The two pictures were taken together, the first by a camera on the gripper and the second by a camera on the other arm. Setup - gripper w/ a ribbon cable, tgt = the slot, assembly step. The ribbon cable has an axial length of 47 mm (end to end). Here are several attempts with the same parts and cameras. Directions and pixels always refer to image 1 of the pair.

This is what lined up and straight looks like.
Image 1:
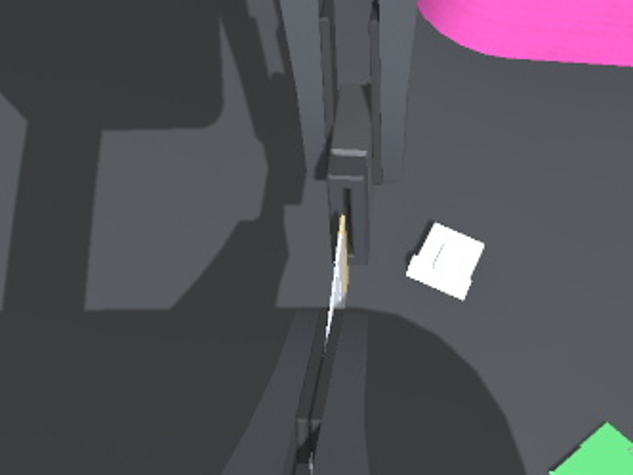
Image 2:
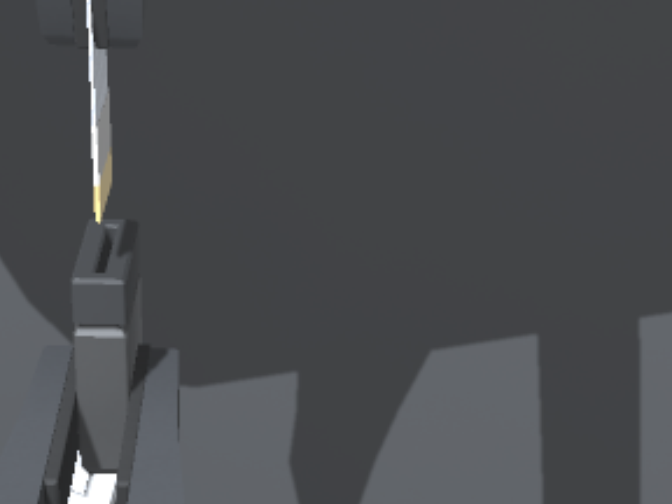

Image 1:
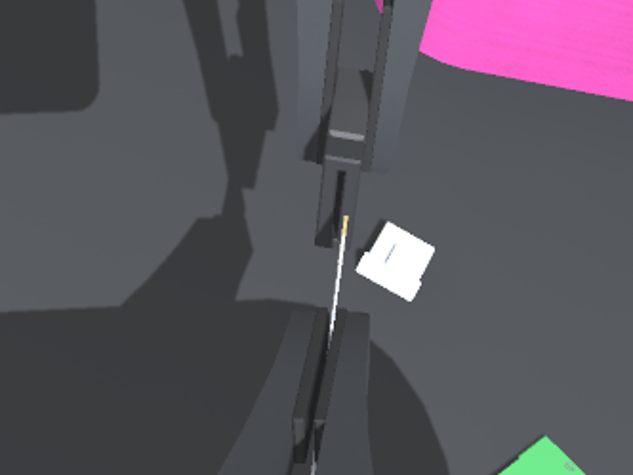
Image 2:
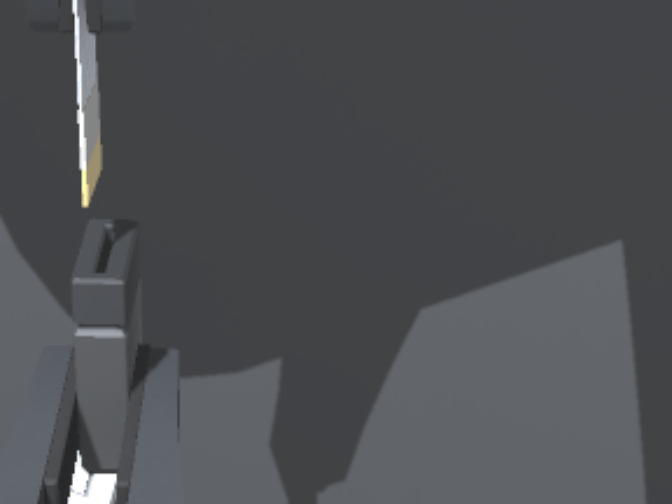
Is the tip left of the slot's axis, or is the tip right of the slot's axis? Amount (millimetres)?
Right, 1.5 mm
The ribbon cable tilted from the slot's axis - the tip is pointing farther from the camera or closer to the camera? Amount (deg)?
Closer, 1 degree
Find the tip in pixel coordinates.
[341, 247]
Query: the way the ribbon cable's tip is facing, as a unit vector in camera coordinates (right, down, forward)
[0.00, -0.79, 0.61]

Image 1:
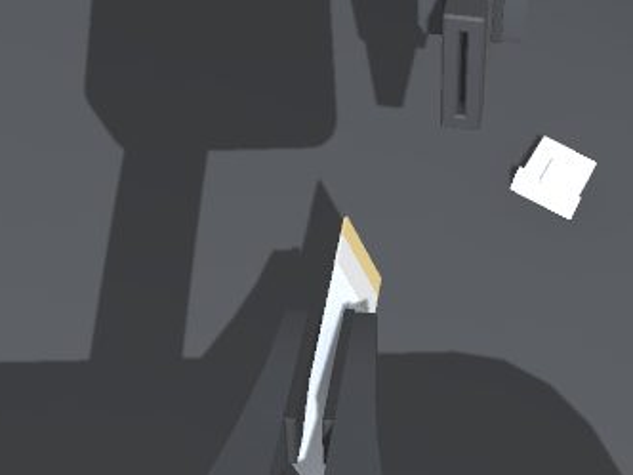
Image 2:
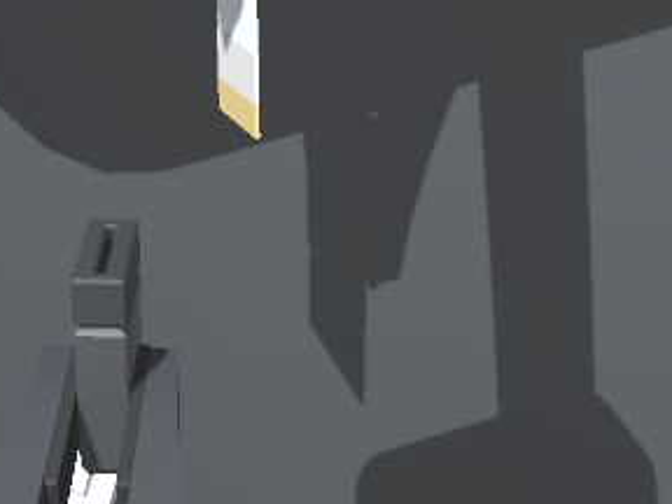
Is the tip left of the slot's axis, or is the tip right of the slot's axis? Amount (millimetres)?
Left, 8.6 mm
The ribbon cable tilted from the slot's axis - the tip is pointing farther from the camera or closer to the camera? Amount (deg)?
0 degrees
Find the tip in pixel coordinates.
[363, 248]
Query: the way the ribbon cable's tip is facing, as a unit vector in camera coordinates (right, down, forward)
[0.06, -0.79, 0.61]

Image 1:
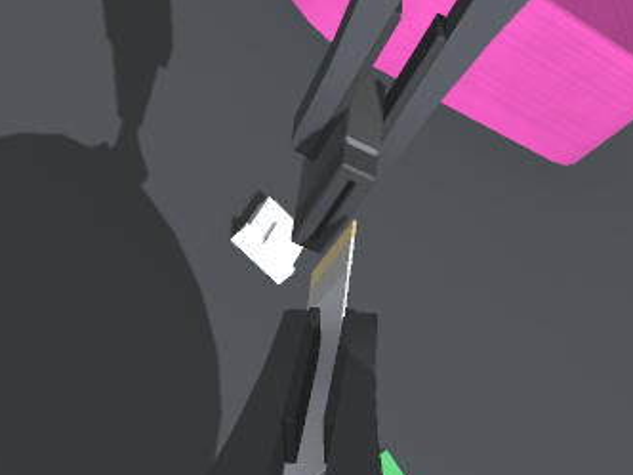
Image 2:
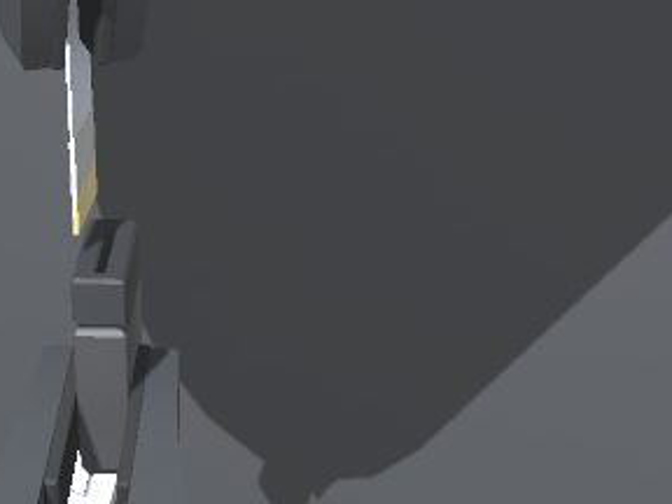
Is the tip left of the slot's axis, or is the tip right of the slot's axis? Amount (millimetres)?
Right, 1.0 mm
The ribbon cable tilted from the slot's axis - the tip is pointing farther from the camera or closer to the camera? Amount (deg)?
0 degrees
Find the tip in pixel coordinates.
[334, 247]
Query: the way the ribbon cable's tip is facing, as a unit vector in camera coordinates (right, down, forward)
[0.00, -0.79, 0.61]

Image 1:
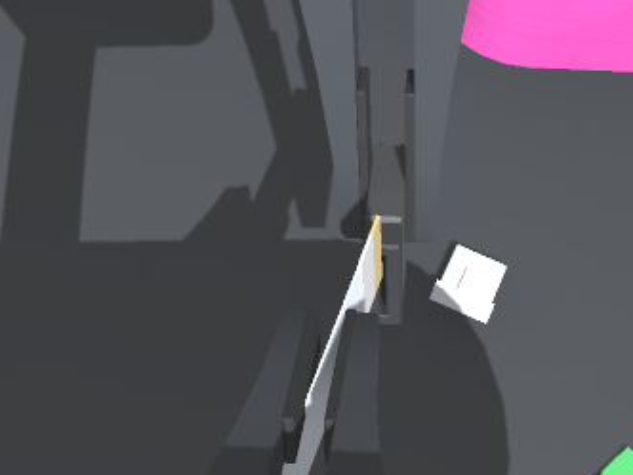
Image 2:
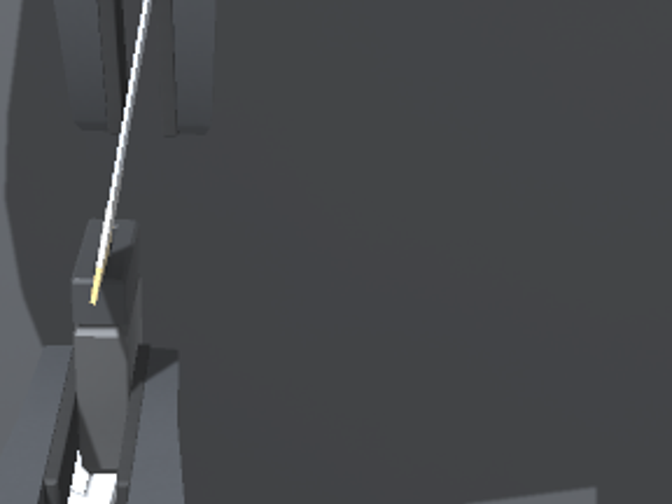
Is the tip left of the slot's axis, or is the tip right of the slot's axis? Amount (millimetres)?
Left, 1.0 mm
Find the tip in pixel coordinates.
[379, 246]
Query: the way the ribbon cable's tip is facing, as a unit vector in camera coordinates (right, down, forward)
[0.21, -0.80, 0.56]

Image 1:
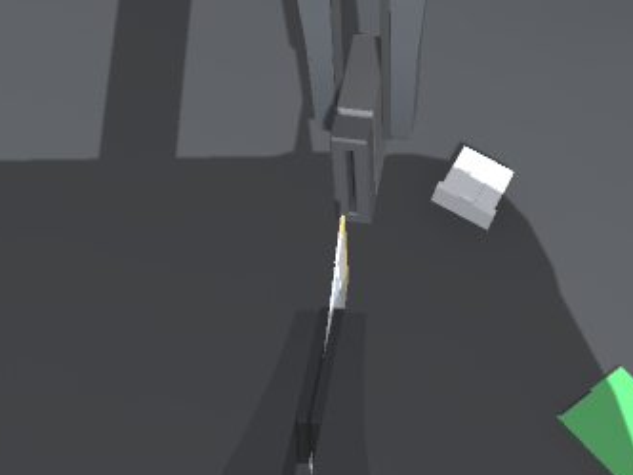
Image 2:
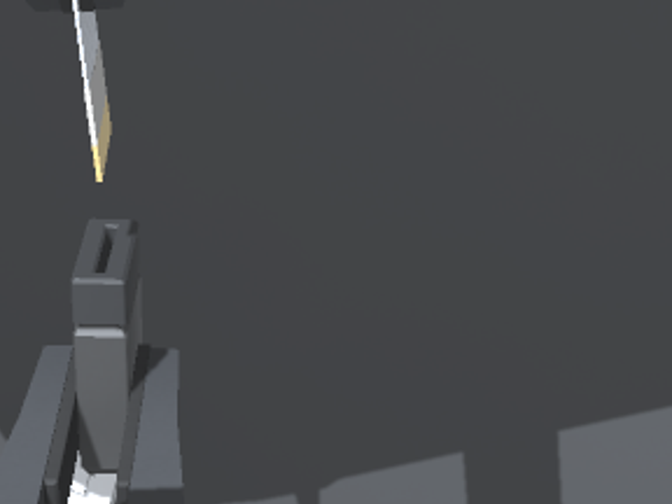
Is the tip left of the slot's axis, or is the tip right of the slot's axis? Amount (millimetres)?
Right, 1.1 mm
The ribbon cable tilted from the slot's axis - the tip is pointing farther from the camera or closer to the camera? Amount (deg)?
Farther, 7 degrees
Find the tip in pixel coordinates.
[344, 247]
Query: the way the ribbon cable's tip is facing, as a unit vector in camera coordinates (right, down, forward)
[0.00, -0.79, 0.61]
